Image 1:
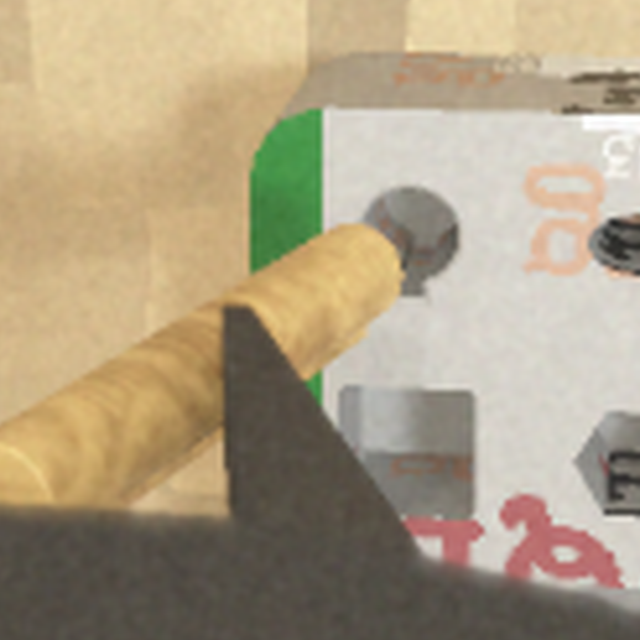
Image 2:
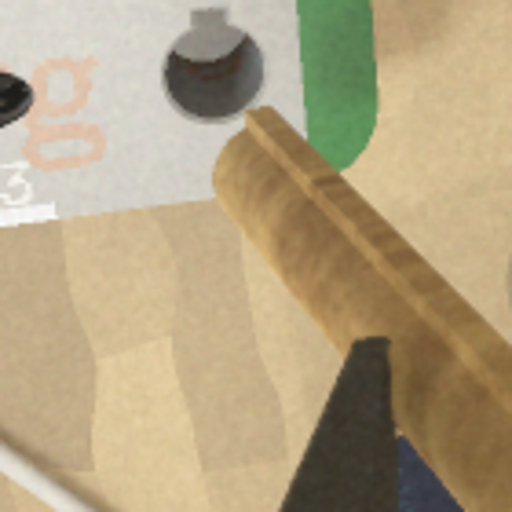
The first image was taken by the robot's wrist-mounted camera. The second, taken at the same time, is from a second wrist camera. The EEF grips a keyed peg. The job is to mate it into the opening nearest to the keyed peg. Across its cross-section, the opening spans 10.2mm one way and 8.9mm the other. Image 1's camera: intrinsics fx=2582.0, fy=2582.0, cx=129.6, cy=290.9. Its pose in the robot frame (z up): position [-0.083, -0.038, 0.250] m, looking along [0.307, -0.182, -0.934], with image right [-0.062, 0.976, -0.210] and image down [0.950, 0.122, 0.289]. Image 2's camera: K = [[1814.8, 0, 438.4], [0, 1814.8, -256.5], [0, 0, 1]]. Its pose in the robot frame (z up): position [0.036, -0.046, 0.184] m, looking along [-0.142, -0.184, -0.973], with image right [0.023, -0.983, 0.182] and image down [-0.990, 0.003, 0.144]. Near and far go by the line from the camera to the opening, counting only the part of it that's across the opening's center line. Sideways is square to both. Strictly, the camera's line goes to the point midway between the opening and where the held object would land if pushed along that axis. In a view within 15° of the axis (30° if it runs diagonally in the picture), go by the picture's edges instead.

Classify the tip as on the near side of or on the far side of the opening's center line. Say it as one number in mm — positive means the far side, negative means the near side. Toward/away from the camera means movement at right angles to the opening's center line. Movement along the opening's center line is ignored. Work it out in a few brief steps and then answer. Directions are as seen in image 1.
Image 1: tip at (356, 271), opening at (408, 236)
Image 2: tip at (261, 170), opening at (215, 73)
Let g be the gap along the axis, d the offset away from image 1's camera, and s the offset to the right in image 1
s ≈ -3.0 mm
In image 1 it looks 4.3 mm out along the axis: 0.29 g + 0.96 d + 0.02 s = 4.3
In image 2 it looks 8.4 mm out along the axis: 0.32 g - 0.84 d - 0.44 s = 8.4
Solving: g = 19.0 mm, d = -1.2 mm
So: -1.2
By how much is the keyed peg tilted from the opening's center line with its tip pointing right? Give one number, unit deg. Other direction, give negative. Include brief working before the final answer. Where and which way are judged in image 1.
Tip at (356, 271)
50 mm back along its center line: (87, 445)
If it were straight, that would be at (258, 485)
The difference has a component of 174.7 px left
At about 15.09 px/mm, that's 174.7 / 15.09 = 11.6 mm
Its rear end leans asin(11.6 / 50) = 13° that way, so its tip points right
So: +13
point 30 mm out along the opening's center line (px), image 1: (367, 338)
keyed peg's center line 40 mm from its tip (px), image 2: (474, 408)
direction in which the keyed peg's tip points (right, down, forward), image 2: [-0.41, -0.15, 0.90]
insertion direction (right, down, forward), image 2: [-0.18, -0.14, 0.97]
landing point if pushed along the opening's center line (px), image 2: (242, 93)
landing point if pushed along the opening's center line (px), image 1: (383, 212)
